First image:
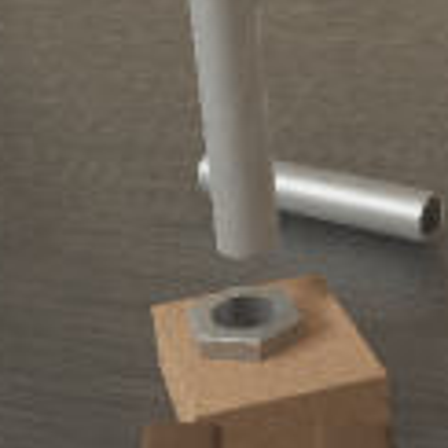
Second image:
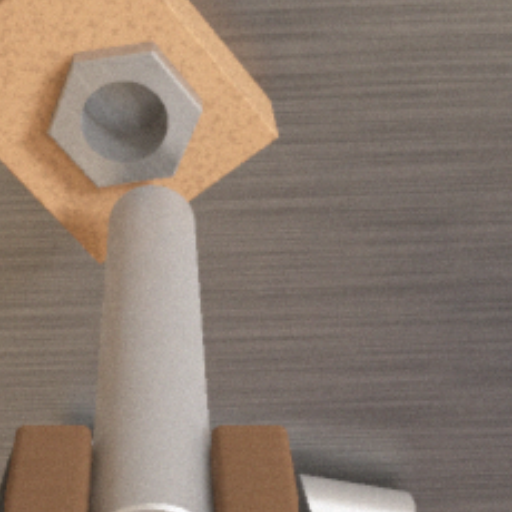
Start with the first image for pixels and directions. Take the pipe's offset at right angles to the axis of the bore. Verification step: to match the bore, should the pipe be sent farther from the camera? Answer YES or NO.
NO
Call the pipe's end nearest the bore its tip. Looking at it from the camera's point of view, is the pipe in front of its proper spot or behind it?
behind
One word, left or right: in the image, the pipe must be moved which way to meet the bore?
left
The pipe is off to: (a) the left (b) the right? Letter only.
b
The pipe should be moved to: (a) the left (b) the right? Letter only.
a
